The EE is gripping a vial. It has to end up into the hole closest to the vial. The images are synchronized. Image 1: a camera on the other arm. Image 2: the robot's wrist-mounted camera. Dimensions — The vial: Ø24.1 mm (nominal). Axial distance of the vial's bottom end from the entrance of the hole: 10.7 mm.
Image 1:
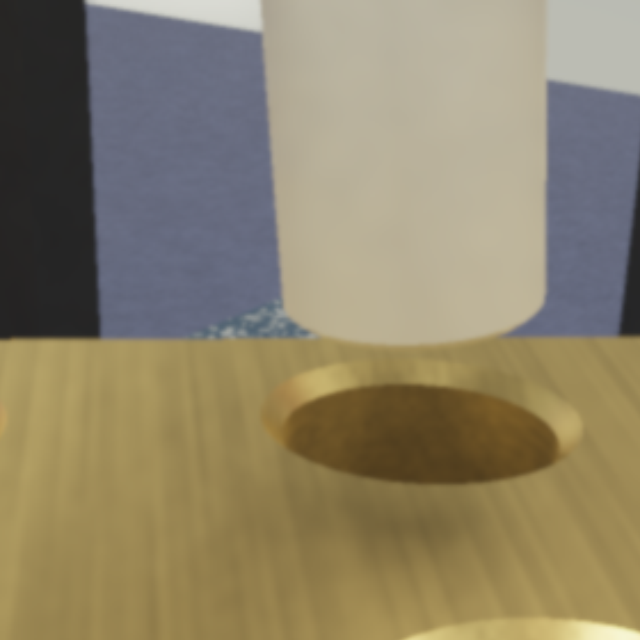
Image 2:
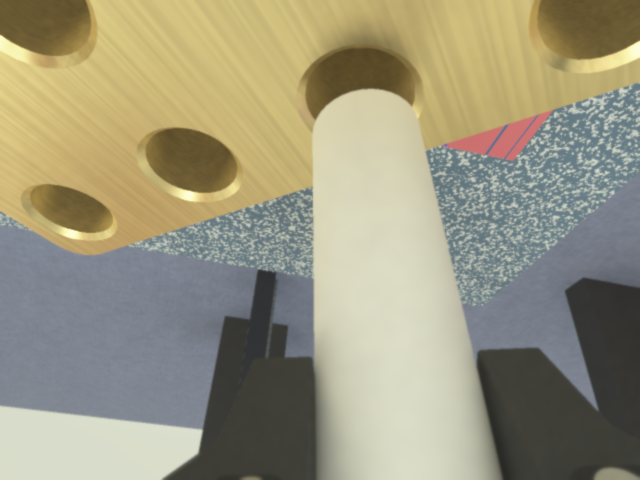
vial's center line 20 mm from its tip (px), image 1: [406, 86]
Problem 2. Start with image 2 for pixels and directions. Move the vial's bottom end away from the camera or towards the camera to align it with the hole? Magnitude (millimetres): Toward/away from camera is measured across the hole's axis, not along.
0.0 mm
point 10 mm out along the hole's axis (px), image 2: [359, 130]
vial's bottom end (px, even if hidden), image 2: [365, 132]
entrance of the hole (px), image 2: [359, 102]
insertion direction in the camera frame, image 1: [-0.06, 0.89, 0.46]
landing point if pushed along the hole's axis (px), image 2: [365, 102]
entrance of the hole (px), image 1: [422, 416]
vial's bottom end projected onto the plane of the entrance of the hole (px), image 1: [408, 414]
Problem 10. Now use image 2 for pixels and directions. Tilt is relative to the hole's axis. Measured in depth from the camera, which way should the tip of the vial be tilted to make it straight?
Toward the camera
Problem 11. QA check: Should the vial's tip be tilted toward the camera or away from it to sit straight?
The tip should be tilted 3° toward the camera.
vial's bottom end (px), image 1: [414, 307]
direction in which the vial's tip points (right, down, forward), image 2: [-0.01, -0.78, 0.62]
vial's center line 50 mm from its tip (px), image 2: [388, 330]
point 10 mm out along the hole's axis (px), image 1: [428, 316]
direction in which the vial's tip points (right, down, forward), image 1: [0.03, 0.87, 0.48]
